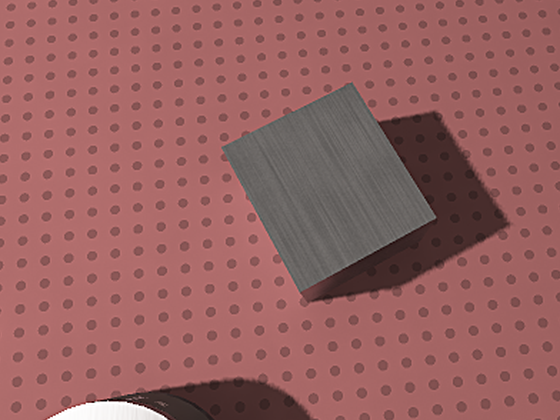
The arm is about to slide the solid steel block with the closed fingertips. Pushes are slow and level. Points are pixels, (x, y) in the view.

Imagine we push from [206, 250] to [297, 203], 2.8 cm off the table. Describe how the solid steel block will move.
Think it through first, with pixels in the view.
In the view, it goes mostly right.
The center of mass is at [329, 197]. Projected to the push's height, it's at [328, 190].
The push's line passes through the center of mass.
Pushing right, through the center of mass, slides it with almost no turn.
Answer: It slides along with almost no turn.
